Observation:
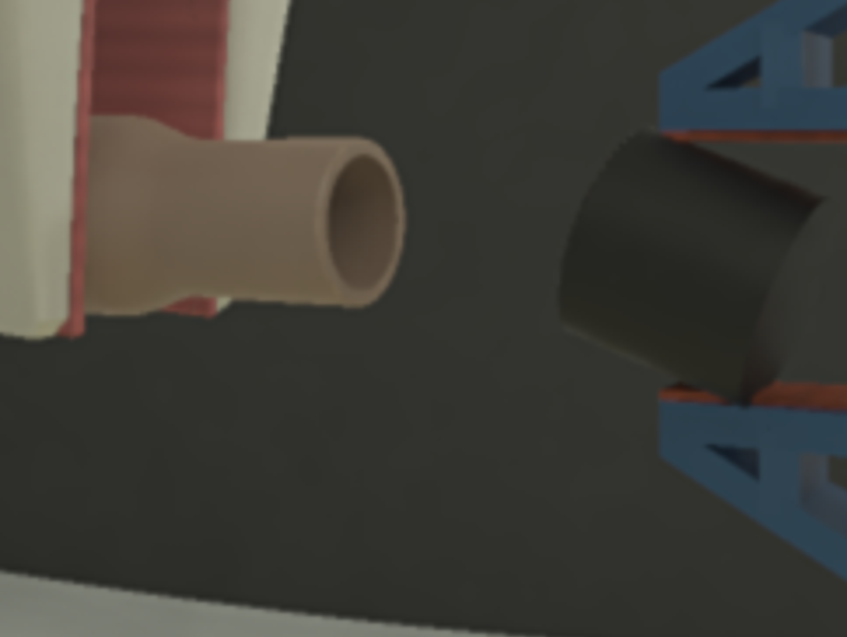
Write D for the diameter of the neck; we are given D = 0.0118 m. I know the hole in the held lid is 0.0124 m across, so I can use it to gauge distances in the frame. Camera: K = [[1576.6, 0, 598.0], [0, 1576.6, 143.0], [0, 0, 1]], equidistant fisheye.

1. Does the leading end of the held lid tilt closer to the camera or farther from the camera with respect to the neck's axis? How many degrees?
2° closer
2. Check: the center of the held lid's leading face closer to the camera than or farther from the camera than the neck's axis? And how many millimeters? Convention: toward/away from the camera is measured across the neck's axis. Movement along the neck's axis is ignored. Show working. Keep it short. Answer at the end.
Leading end at (610, 229), neck at (363, 222)
Gap along the axis ≈ 12.9 mm
Pushed straight on, it lands at (457, 225)
Its miss has a component of 93.0 px farther from the camera
Scale that way ≈ 6.64 px/mm
Offset = 93.0 / 6.64 = 14.0 mm
So: 14.0 mm farther
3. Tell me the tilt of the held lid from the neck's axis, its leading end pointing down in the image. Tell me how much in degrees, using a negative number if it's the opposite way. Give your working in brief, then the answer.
Leading end at (610, 229)
10 mm back along its center line: (730, 279)
If it were straight, that would be at (737, 232)
The difference has a component of 47.6 px down in the image
At about 13.76 px/mm, that's 47.6 / 13.76 = 3.5 mm
Its tail end leans asin(3.5 / 10) = 20° that way, so its leading end points up in the image
So: -20
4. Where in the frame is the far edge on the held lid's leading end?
(646, 228)
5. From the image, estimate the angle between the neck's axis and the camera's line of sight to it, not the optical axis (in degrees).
59
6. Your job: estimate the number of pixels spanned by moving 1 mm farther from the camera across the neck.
7.4
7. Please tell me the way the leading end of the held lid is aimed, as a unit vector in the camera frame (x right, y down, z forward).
[-0.87, -0.35, 0.35]
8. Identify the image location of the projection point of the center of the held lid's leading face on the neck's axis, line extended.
(530, 227)
